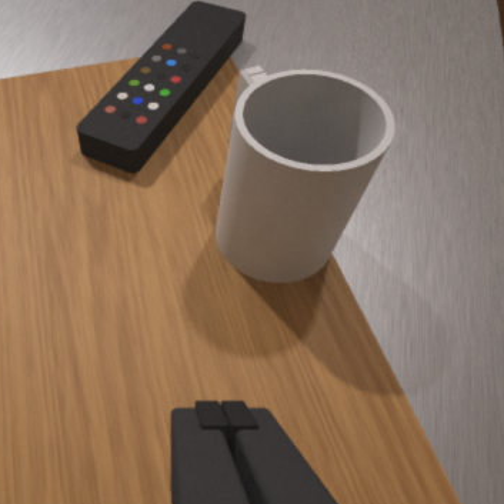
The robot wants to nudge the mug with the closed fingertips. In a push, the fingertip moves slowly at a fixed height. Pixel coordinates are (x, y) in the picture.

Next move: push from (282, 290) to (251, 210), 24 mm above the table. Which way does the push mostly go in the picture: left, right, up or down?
up

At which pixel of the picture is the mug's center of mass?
(282, 184)

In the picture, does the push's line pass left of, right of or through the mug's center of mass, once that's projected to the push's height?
Left of it

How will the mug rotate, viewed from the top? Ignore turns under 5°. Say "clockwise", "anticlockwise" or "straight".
clockwise
